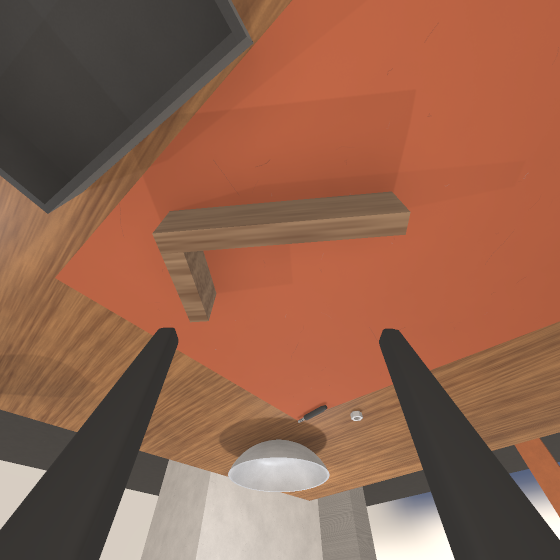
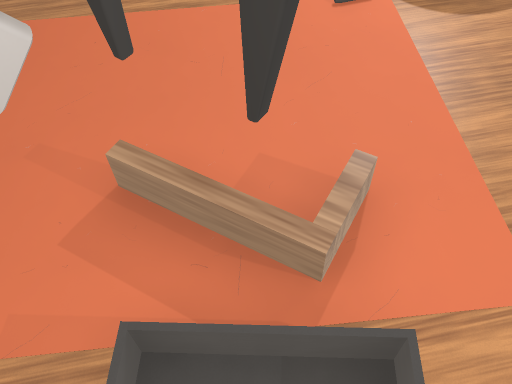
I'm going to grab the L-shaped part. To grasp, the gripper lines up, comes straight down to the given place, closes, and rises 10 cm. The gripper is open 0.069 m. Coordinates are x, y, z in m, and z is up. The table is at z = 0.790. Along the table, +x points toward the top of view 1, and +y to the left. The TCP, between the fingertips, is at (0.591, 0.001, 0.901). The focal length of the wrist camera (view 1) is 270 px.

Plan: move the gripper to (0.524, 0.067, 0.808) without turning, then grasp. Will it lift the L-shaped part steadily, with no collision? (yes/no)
yes

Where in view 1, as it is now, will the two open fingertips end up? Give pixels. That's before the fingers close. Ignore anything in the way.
(147, 298) and (238, 299)

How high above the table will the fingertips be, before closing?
0.018 m
